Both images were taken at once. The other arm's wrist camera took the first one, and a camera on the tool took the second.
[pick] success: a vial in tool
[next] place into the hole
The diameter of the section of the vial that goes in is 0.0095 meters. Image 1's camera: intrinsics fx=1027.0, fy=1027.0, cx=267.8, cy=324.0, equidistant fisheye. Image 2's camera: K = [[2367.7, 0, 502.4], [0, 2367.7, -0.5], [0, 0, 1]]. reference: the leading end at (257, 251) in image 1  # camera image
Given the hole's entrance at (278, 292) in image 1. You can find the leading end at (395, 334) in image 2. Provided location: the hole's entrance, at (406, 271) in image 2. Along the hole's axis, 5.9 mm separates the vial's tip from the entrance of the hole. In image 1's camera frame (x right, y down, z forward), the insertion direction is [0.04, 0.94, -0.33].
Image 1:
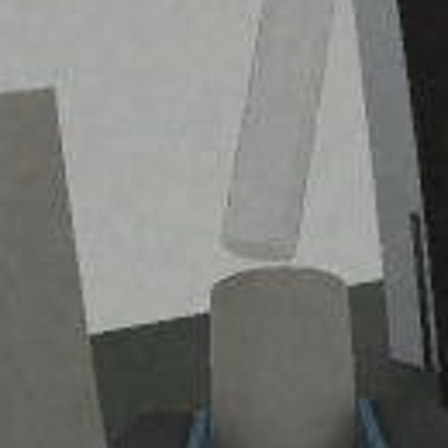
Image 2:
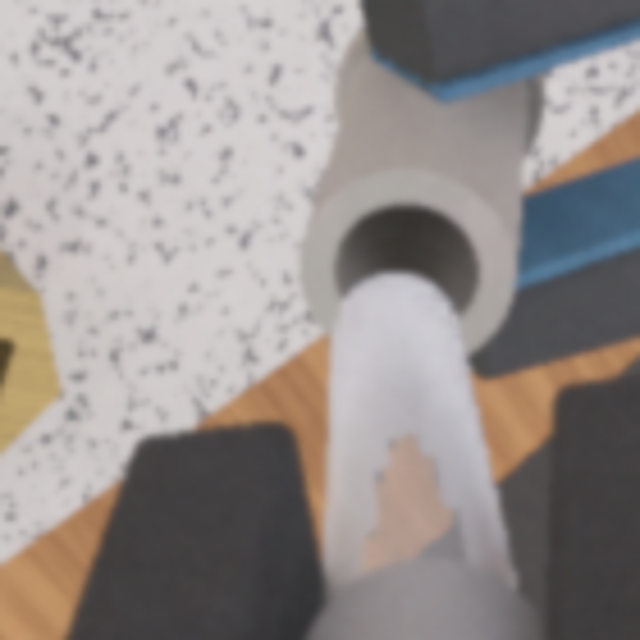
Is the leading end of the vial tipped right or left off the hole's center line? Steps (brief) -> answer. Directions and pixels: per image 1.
Leading end at (257, 251)
30 mm back along its center line: (293, 36)
If it were straight, that would be at (249, 50)
The difference has a component of 44.5 px right
At about 7.46 px/mm, that's 44.5 / 7.46 = 6.0 mm
Its rear end leans asin(6.0 / 30) = 12° that way, so its leading end points left
Final answer: left
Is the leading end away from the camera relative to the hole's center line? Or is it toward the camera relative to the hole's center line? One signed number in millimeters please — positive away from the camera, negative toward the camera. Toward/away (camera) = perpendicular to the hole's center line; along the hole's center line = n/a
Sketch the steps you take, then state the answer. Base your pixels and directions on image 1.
Image 1: leading end at (257, 251), hole at (278, 292)
Image 2: leading end at (395, 334), hole at (406, 271)
Let g be the gap along the axis, d the offset away from image 1's camera, and s the offset to the right in image 1
s ≈ -2.4 mm
In image 1 it looks 5.2 mm out along the axis: 0.93 g - 0.36 d = 5.2
In image 2 it looks 0.0 mm across the axis (right is positive): -0.94 d - 0.35 s = 0.0
Solving: g = 5.9 mm, d = 0.9 mm
Final answer: 0.9
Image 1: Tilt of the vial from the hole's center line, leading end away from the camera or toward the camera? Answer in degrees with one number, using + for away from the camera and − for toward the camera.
8
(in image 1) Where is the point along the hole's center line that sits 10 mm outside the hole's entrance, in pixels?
(275, 217)
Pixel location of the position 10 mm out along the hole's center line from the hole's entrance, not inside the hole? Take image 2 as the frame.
(396, 326)
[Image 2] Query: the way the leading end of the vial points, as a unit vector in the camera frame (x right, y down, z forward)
[-0.06, -0.07, 1.00]
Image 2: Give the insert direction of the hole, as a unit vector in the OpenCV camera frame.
[0.04, -0.29, 0.96]
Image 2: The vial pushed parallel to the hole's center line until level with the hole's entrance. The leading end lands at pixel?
(401, 301)
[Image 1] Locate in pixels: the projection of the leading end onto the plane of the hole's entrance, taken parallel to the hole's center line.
(258, 296)
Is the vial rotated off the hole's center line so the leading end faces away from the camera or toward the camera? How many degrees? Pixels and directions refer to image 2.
away, 14 degrees
